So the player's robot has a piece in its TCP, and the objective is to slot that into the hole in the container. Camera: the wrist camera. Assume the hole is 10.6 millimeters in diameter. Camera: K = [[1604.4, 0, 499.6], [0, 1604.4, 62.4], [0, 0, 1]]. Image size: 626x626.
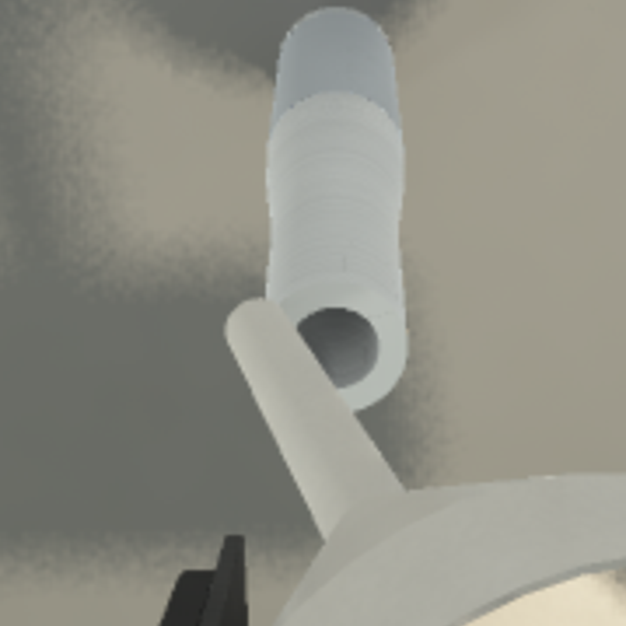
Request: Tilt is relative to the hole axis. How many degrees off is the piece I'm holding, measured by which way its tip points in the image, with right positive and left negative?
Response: -18.4°
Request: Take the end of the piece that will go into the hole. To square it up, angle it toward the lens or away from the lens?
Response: Away from the lens
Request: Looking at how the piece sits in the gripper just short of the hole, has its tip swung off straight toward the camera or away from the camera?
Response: Its tip has swung 2.1° toward the camera.
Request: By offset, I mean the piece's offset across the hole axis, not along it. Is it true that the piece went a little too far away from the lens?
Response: No
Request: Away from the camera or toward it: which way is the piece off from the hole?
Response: toward
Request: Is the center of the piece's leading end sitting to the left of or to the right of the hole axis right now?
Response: left
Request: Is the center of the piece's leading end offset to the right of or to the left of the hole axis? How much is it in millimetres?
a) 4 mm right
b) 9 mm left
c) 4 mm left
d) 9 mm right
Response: b
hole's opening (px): [334, 348]
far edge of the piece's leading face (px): [253, 353]
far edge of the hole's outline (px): [331, 389]
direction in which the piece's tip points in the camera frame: [-0.40, -0.32, 0.86]
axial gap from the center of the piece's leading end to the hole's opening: 3 mm
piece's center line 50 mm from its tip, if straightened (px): [225, 587]
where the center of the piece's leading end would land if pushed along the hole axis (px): [256, 314]
